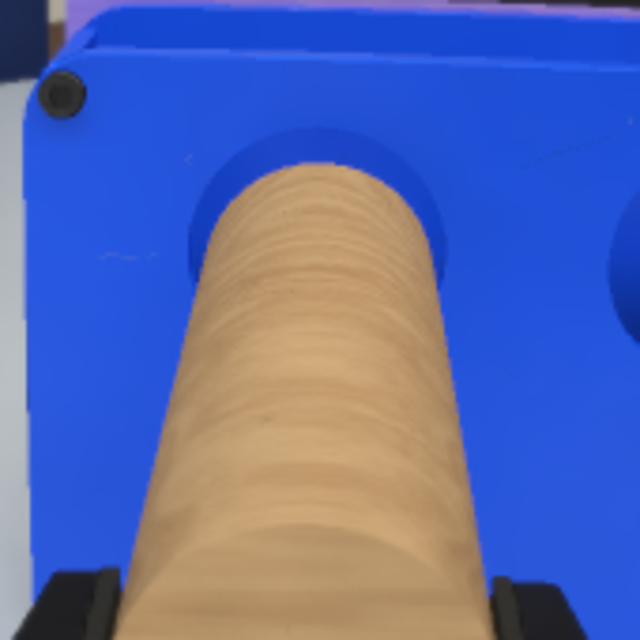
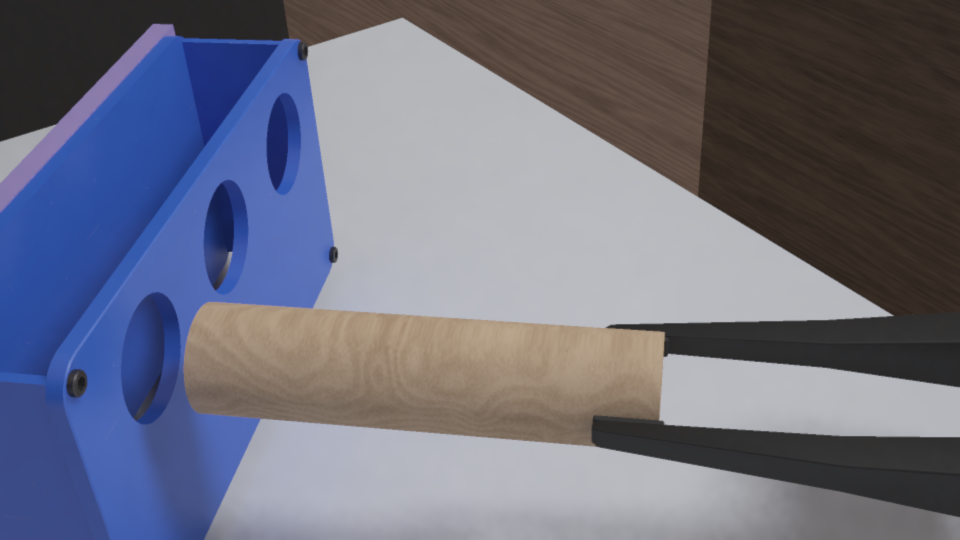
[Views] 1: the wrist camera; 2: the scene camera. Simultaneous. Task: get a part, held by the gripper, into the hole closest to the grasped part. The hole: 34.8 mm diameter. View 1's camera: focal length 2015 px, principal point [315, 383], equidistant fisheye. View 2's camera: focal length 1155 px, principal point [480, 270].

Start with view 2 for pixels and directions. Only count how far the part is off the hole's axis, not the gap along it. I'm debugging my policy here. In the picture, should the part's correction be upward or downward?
Downward
